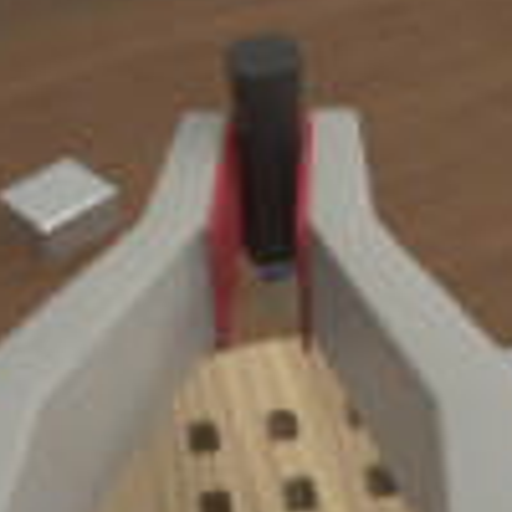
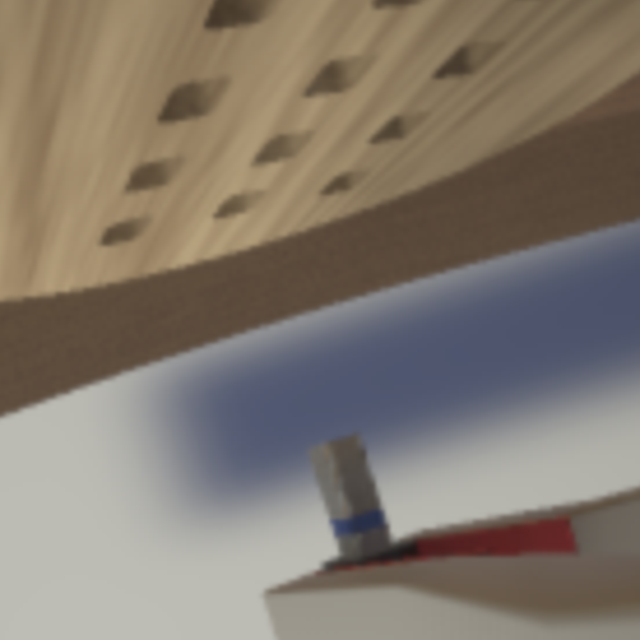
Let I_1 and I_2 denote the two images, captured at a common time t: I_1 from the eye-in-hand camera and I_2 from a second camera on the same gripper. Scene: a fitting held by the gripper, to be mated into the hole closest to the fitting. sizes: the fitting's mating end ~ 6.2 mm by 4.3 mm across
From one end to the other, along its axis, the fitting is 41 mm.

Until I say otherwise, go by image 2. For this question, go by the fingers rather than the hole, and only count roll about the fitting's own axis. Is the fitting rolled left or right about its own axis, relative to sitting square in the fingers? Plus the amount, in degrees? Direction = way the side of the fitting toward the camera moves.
Hard to tell from this view: somewhere between 21° left and 16° right. A closer look or another angle would help.

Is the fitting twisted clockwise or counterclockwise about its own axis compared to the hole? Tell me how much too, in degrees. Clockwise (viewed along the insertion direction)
Can't tell exactly from this view: probably between 24° clockwise and 13° counterclockwise. I'd look again from closer, or from another side.

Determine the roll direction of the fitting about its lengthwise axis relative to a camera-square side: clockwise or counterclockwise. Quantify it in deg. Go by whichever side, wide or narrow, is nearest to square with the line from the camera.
Unclear from this view: somewhere between 41° clockwise and 5° clockwise. A closer look or another angle would help.

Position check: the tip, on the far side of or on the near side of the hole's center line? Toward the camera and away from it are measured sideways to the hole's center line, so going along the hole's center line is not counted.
near side
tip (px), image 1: [278, 308]
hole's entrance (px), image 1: [282, 425]
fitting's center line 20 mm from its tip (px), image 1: [271, 195]
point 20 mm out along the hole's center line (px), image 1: [276, 335]
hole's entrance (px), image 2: [239, 204]
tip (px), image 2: [332, 441]
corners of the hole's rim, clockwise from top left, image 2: [226, 197], [270, 187], [251, 211], [208, 220]
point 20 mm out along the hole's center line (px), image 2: [302, 376]
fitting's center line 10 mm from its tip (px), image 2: [362, 533]
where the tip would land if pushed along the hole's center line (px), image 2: [243, 196]
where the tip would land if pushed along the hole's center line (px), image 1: [286, 435]
